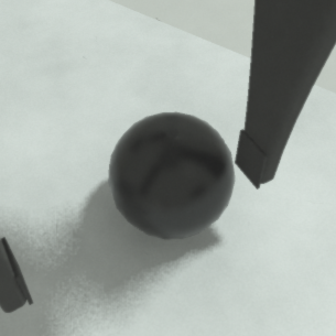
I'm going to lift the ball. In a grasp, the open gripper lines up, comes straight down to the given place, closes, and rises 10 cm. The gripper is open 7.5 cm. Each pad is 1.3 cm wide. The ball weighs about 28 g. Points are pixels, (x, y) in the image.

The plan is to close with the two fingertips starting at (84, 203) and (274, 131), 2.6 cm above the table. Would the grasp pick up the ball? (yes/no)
yes
